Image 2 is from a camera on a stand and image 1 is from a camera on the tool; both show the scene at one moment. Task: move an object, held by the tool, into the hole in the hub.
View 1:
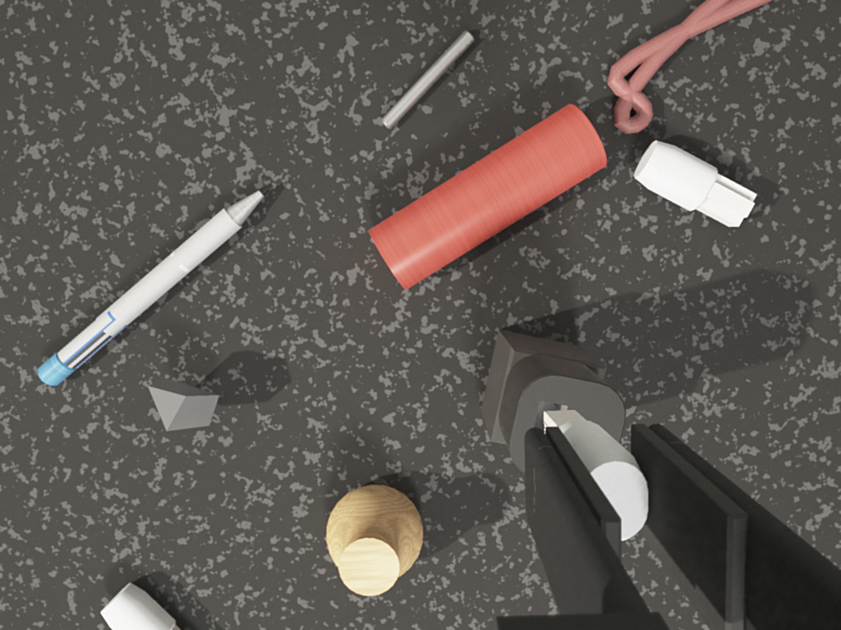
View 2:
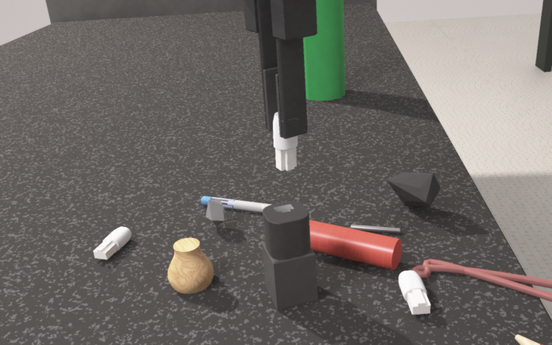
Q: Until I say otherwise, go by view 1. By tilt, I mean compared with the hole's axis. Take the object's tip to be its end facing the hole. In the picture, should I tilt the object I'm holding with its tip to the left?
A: No
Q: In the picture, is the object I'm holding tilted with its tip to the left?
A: Yes
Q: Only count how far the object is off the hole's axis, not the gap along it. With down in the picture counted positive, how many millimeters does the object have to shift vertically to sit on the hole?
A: 5 mm
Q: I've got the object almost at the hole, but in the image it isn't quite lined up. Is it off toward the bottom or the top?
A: top
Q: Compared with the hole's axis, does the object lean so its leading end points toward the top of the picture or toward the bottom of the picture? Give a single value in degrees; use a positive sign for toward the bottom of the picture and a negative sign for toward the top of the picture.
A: 1
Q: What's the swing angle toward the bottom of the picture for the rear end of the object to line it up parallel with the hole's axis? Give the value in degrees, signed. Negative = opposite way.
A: 1
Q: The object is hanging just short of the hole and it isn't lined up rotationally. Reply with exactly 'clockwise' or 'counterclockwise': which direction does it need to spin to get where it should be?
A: clockwise
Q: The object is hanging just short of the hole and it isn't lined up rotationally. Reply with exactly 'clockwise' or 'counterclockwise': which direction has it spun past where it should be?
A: counterclockwise
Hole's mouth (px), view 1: (548, 426)
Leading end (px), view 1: (559, 436)
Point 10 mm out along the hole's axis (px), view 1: (555, 437)
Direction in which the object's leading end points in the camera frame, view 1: [-0.04, -0.10, 0.99]
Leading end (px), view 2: (286, 167)
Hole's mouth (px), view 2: (283, 208)
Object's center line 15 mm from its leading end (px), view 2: (285, 146)
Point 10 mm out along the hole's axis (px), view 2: (282, 194)
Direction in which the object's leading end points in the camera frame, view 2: [0.04, 0.89, 0.45]
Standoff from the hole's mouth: 27 mm
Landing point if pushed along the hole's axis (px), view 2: (288, 204)
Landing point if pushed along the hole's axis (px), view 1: (538, 405)
